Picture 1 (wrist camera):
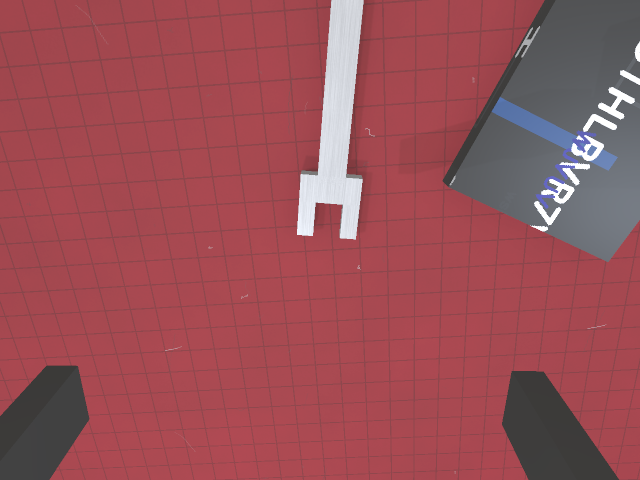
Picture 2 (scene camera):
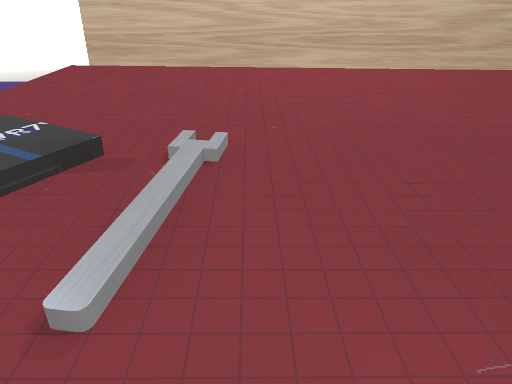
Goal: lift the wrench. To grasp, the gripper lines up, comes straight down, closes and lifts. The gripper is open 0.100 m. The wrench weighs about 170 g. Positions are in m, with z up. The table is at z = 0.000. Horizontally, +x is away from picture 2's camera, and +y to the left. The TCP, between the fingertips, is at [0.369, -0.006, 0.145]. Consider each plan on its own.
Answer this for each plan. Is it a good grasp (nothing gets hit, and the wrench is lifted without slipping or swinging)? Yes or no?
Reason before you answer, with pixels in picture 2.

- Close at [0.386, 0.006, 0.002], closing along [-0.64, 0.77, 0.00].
Open fingertips: [130, 153] and [255, 124]
Their height above the table: 0.002 m
Way in: clear.
The fingers overlap it by 0.006 m from their tips.
They only catch its edge, so the first finger pushes it aside.
Answer: No

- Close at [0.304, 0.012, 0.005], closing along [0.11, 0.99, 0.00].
Open fingertips: [71, 179] and [266, 190]
Their height above the table: 0.005 m
Way in: clear.
The fingers overlap it by 0.003 m from their tips.
Width at the pads: 0.013 m
Once gripped, the pads press on it head-on.
Weight: about 170 g
Center of mass: [168, 185], 0.002 m horizontally from the middle of where it's gripped
The pads can hold that.
Answer: Yes
